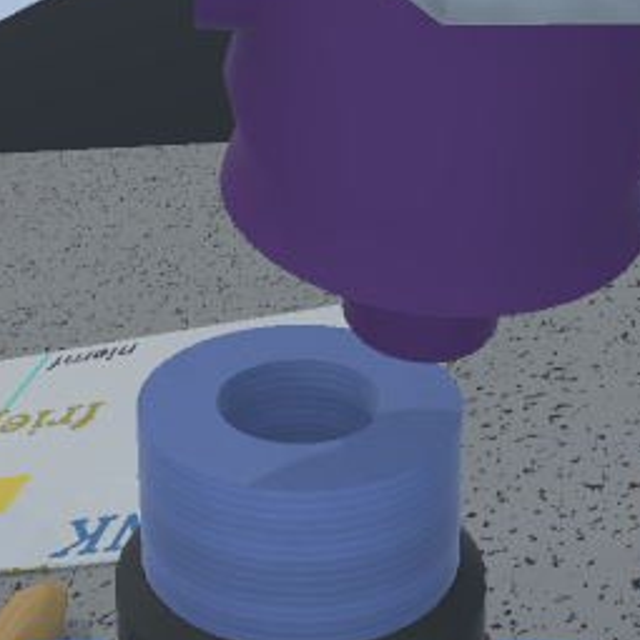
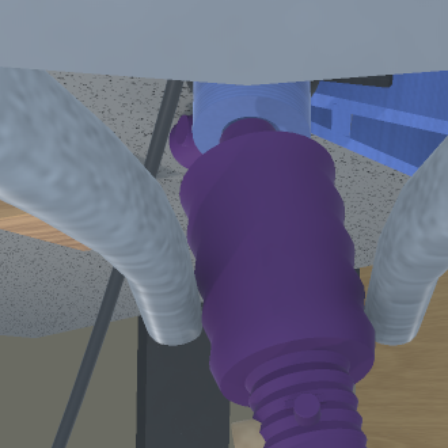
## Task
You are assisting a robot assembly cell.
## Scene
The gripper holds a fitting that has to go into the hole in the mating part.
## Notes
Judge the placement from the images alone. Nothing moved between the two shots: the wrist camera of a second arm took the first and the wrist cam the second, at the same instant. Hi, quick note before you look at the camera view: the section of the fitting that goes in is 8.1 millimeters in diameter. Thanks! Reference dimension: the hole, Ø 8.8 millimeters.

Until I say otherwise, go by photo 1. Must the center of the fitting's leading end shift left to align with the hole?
Yes
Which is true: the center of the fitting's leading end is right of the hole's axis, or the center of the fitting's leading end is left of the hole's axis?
Right
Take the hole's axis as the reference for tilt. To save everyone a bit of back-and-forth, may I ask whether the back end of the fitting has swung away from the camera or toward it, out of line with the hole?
Toward
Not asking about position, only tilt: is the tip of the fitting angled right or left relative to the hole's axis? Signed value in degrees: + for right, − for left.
-4
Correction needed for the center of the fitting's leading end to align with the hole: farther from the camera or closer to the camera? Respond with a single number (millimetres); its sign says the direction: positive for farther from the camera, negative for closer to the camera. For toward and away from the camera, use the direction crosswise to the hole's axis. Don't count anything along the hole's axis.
0
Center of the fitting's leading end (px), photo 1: [419, 315]
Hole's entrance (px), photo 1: [299, 399]
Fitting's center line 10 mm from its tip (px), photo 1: [437, 152]
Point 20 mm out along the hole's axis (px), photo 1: [297, 39]
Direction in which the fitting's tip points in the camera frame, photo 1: [-0.05, 0.88, 0.47]
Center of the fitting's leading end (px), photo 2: [247, 138]
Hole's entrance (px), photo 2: [251, 136]
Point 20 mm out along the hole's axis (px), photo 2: [250, 261]
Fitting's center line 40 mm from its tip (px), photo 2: [303, 403]
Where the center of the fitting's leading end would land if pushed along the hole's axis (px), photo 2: [248, 107]
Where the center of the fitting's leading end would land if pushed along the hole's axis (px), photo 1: [417, 398]
